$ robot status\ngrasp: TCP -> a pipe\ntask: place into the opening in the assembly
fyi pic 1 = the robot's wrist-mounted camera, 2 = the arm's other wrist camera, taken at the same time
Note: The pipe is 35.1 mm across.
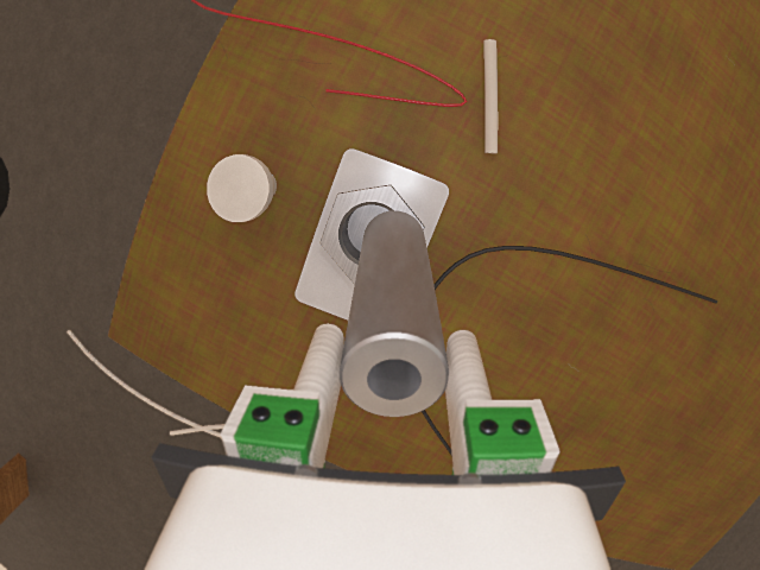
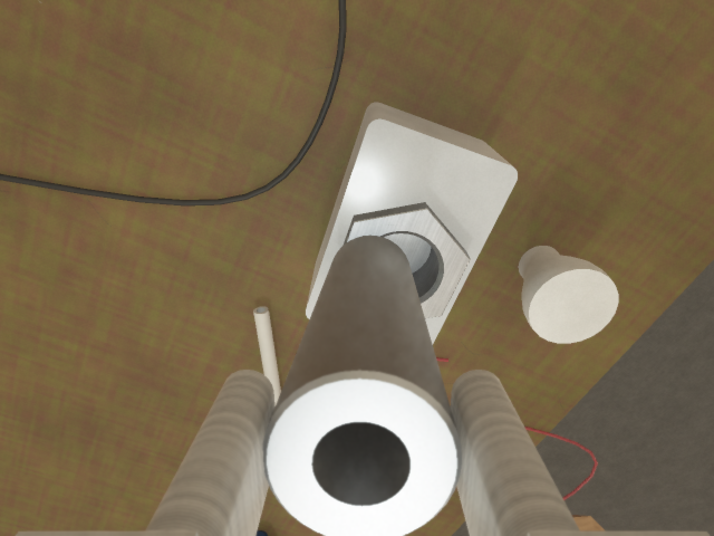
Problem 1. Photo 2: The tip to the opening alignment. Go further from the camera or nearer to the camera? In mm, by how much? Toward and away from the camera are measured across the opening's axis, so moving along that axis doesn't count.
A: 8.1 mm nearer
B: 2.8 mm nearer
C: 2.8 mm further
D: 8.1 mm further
C
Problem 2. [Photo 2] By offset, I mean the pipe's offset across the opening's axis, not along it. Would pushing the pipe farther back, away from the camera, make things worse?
No
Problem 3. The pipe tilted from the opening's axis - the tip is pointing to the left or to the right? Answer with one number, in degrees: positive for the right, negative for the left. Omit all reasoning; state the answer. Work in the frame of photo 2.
0
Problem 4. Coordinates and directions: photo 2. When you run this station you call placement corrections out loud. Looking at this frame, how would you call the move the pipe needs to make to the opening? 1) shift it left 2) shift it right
2
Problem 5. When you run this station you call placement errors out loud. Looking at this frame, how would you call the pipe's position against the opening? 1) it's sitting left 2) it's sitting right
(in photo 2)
1
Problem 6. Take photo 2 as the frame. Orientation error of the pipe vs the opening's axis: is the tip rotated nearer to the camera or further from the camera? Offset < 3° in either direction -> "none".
Further
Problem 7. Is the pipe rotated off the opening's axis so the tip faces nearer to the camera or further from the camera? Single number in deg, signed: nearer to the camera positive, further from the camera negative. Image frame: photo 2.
-13
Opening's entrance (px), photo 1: (371, 235)
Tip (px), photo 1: (394, 239)
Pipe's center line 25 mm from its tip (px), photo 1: (394, 257)
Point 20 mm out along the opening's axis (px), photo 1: (368, 240)
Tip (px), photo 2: (370, 275)
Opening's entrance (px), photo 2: (400, 271)
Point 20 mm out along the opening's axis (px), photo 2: (403, 294)
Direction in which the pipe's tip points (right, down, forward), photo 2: [0.03, -0.26, 0.97]
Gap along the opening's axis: 5.7 mm
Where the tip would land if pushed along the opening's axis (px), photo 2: (370, 268)
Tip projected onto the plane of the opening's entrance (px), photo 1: (394, 238)
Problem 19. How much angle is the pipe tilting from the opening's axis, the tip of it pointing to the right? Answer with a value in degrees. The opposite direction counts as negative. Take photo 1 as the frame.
-1
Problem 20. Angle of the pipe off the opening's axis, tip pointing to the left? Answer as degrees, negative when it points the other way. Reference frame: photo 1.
1
